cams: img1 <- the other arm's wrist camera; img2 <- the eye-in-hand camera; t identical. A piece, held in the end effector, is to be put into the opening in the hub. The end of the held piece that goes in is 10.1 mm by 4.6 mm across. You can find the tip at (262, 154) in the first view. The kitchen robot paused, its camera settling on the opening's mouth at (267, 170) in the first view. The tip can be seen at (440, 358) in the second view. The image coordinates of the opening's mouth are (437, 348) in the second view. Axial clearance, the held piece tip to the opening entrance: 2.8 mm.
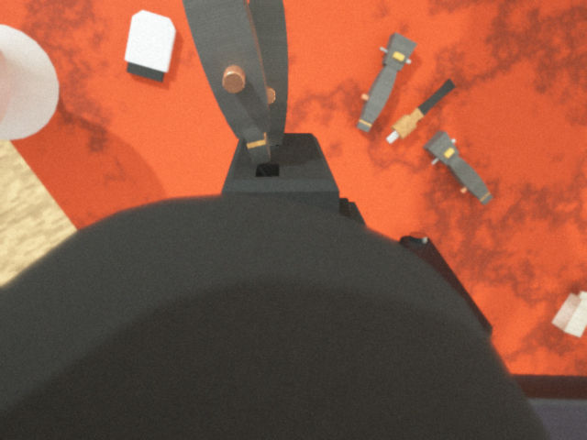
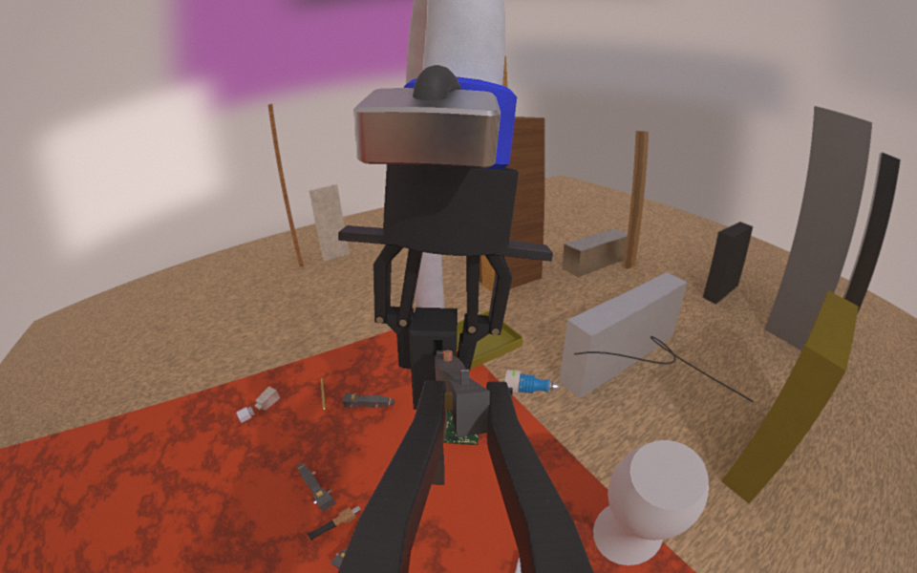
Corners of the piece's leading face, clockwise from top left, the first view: (254, 148), (269, 145), (270, 161), (254, 165)
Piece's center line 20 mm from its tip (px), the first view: (240, 82)
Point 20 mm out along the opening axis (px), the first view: (266, 89)
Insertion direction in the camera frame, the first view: [0.00, 0.92, 0.38]
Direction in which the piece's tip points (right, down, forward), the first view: [0.22, 0.78, 0.58]
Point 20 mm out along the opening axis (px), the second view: (435, 366)
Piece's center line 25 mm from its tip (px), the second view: (448, 372)
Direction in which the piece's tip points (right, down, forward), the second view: [-0.22, -0.12, 0.97]
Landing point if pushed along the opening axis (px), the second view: (440, 355)
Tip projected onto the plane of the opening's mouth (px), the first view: (262, 165)

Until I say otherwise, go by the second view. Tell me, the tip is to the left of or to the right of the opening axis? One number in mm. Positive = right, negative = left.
+2

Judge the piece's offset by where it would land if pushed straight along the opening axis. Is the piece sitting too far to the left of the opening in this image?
No

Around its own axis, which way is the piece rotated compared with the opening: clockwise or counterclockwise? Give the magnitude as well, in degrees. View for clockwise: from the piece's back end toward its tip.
0°

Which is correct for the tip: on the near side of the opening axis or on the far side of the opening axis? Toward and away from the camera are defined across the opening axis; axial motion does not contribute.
Far side

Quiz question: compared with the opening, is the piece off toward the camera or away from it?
Away from it

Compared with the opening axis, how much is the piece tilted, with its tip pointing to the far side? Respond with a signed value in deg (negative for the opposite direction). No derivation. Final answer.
+15

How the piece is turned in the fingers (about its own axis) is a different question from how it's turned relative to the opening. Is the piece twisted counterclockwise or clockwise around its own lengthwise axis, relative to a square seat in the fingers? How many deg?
Counterclockwise, 2°

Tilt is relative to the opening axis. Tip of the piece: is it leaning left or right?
Left.

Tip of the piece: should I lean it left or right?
Right.

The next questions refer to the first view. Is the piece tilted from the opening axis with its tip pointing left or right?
Right

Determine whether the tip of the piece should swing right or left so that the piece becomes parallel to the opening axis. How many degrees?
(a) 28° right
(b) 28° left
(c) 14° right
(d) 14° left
d
